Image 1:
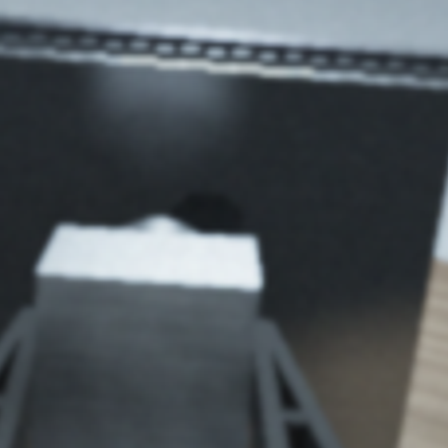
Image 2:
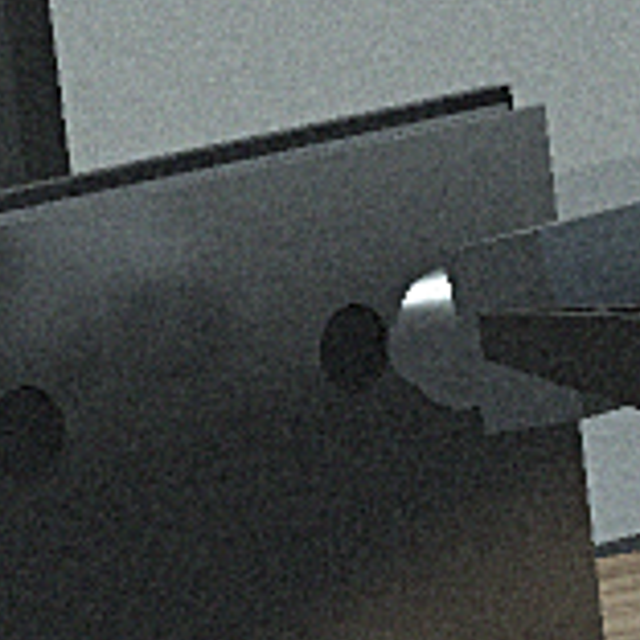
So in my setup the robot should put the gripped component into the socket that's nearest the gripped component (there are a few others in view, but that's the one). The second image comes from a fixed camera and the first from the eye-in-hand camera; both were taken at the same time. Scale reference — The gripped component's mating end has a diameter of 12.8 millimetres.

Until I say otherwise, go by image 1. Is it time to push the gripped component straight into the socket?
Not yet. Tilt the gripped component's back end 11° farther from the camera, pivoting on its tip. Move the gripped component 9.0 mm right and 5.2 mm farther from the camera. Then guide it straight in.
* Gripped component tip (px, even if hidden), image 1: (159, 266)
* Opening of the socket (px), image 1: (206, 225)
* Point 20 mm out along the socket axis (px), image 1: (208, 270)
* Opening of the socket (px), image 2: (355, 348)
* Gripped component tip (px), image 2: (418, 345)
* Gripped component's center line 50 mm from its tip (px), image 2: (619, 306)
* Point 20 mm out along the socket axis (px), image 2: (433, 356)
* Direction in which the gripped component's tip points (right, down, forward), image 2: [-0.44, 0.14, 0.89]
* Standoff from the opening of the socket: 28.0 mm
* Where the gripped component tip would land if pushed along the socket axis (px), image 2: (308, 333)
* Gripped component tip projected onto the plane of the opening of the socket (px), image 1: (162, 202)
